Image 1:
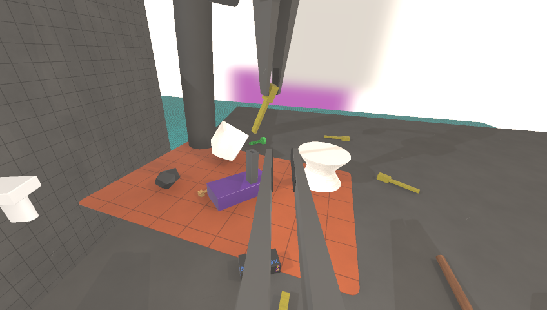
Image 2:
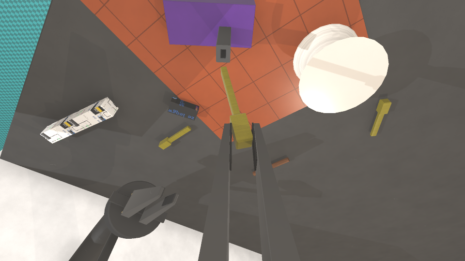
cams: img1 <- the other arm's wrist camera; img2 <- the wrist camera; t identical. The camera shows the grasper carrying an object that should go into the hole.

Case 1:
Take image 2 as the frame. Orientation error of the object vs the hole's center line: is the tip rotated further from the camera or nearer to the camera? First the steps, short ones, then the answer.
Tip at [223, 70]
50 mm back along its center line: [236, 116]
If it were straight, that would be at [220, 104]
The difference has a component of 13.6 px further from the camera
At about 1.13 px/mm, that's 13.6 / 1.13 = 12.0 mm
Its tail end leans asin(12.0 / 50) = 14° that way, so its tip points nearer to the camera
So: nearer

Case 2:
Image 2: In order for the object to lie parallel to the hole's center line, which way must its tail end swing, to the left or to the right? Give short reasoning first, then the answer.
Tip at [223, 70]
50 mm back along its center line: [236, 116]
If it were straight, that would be at [220, 104]
The difference has a component of 17.5 px to the right
At about 1.41 px/mm, that's 17.5 / 1.41 = 12.4 mm
Its tail end leans asin(12.4 / 50) = 14° that way, so its tip points to the left
So: left

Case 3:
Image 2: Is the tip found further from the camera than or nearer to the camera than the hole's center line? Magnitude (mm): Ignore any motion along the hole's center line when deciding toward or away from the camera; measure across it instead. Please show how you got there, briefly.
Image 2: tip at [223, 70], hole at [223, 54]
Image 1: tip at [253, 132], hole at [252, 151]
Let g be the gap along the axis, d the offset away from image 2's camera, and s the offset to the right in image 2
s ≈ 1.4 mm
In image 2 it looks 12.9 mm out along the axis: 0.39 g + 0.92 d - 0.01 s = 12.9
In image 1 it looks 29.1 mm out along the axis: 0.9 g - 0.39 d + 0.21 s = 29.1
Solving: g = 32.2 mm, d = 0.4 mm
So: further, 0.4 mm
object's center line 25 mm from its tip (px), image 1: [259, 117]
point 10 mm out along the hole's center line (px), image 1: [252, 145]
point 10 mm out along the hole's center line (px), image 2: [222, 58]
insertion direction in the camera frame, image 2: [0.00, -0.67, 0.74]
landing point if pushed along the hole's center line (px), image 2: [224, 54]
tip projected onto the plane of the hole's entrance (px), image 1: [253, 151]
